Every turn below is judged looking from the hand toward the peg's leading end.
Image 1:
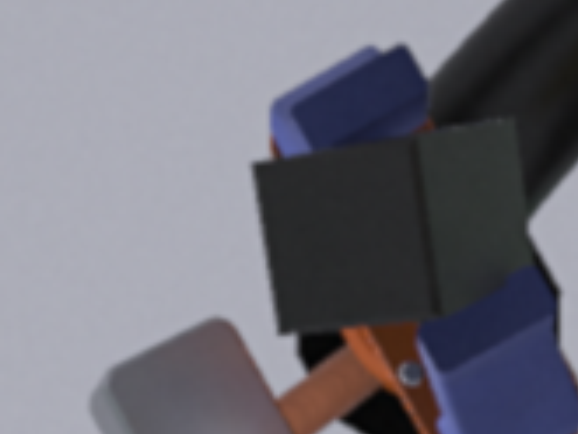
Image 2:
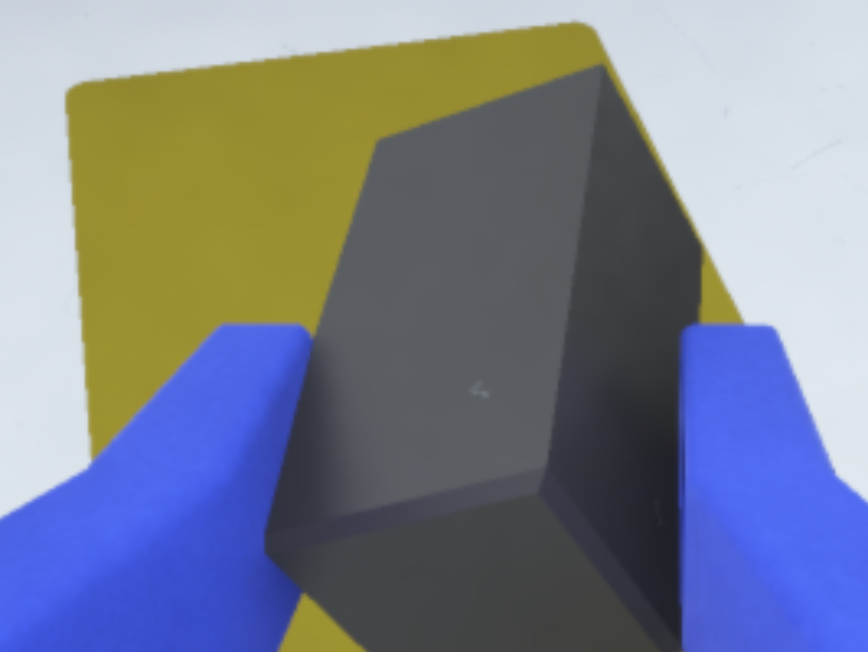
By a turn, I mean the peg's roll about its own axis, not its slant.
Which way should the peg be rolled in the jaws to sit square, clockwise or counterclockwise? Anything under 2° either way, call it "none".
clockwise
